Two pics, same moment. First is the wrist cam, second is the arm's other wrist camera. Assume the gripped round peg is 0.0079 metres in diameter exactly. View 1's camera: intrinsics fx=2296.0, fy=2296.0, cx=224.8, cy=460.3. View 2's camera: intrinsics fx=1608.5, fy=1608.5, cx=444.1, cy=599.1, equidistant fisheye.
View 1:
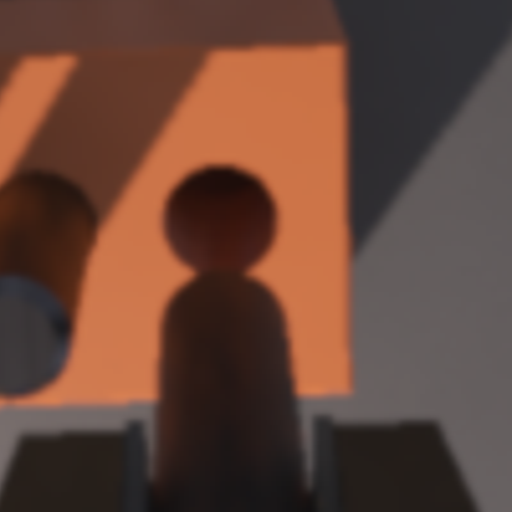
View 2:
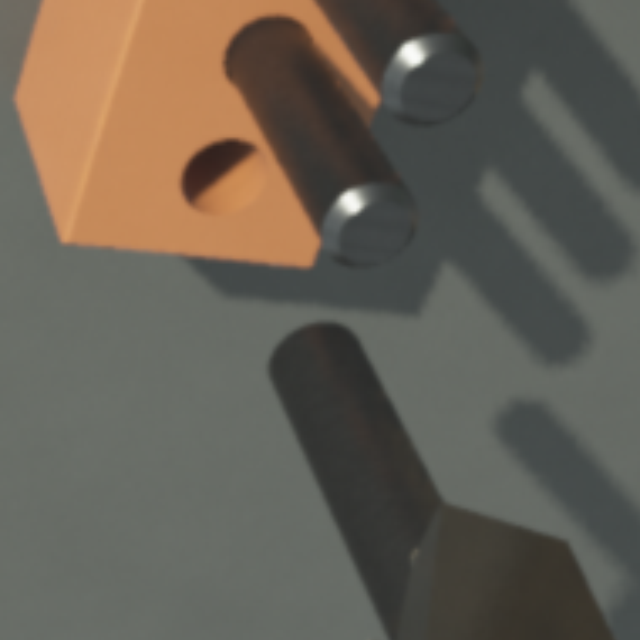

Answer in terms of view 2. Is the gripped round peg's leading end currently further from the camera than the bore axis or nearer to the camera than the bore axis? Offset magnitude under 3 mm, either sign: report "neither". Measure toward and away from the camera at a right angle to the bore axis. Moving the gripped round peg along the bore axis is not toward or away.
neither
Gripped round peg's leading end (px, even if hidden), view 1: (223, 327)
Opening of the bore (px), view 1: (220, 221)
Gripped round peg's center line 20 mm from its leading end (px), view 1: (228, 433)
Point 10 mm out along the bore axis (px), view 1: (221, 255)
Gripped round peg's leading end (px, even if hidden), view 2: (310, 352)
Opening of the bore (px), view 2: (224, 177)
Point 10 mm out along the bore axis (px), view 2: (253, 235)
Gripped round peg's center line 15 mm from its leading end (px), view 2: (370, 474)
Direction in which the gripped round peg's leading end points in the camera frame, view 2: [-0.36, -0.72, 0.60]
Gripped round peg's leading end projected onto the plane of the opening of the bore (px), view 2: (224, 177)
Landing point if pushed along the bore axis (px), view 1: (220, 221)

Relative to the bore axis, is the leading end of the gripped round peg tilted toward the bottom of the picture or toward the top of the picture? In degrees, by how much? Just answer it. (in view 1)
0°
